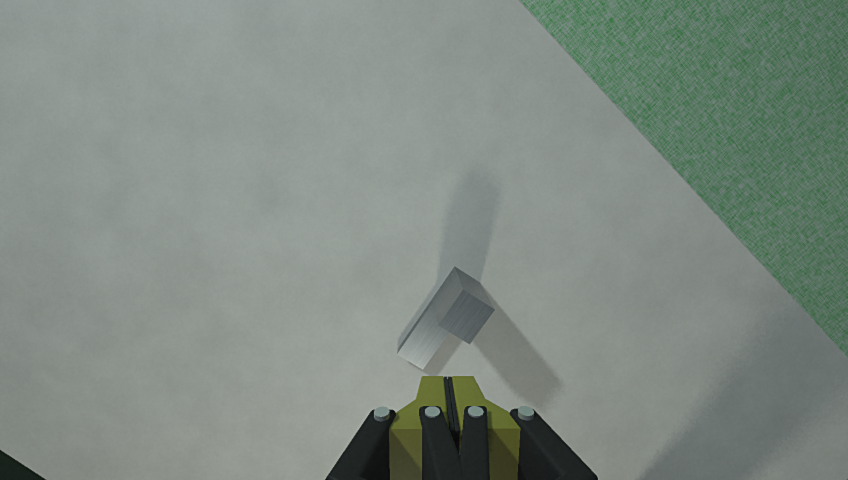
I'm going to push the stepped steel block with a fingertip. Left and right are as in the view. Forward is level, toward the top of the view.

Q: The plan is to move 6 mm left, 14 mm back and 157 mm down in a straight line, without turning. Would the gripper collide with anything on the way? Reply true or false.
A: true
